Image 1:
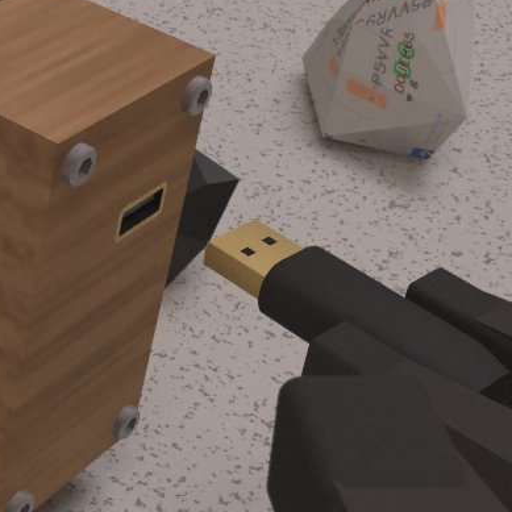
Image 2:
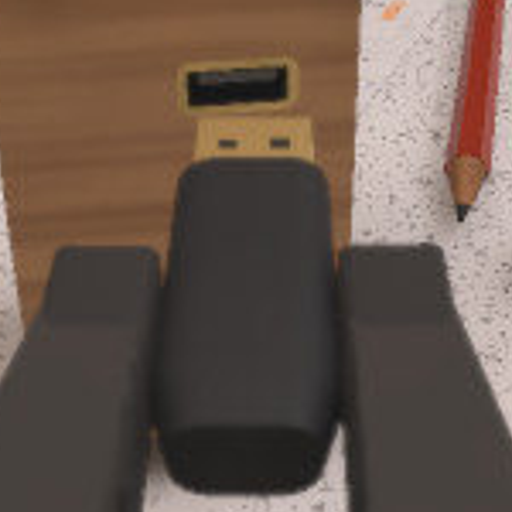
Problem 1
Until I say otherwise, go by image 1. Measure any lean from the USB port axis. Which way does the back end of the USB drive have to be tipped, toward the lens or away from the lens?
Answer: Away from the lens
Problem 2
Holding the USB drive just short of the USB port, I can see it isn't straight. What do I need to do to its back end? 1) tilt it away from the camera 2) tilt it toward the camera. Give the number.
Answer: 1
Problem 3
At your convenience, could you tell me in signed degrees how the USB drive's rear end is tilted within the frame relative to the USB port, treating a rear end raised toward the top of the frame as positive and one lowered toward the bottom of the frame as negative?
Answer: -4.8°
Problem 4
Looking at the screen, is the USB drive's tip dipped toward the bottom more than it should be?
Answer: No
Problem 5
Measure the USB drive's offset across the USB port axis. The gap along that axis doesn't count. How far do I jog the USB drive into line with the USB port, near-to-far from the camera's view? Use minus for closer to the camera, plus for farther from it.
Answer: +1.9 mm
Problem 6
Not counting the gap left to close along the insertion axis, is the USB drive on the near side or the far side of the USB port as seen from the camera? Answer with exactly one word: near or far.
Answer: near
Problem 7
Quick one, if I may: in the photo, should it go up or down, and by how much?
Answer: Down, 2.3 mm
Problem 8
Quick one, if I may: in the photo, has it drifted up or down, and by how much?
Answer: Up, 2.3 mm
